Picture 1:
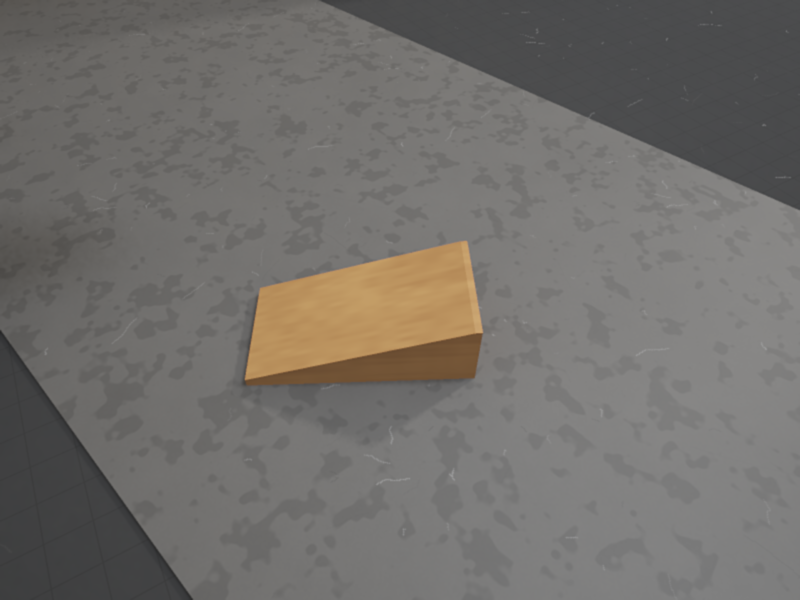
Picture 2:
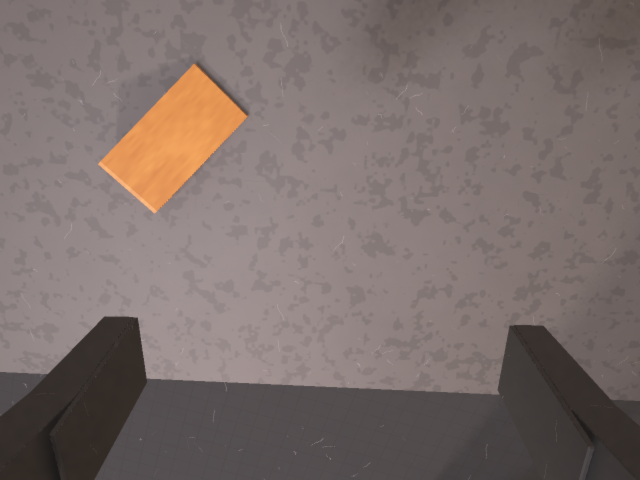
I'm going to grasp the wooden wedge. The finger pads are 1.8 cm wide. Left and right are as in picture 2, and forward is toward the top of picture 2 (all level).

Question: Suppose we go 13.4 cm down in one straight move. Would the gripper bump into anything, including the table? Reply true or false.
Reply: false
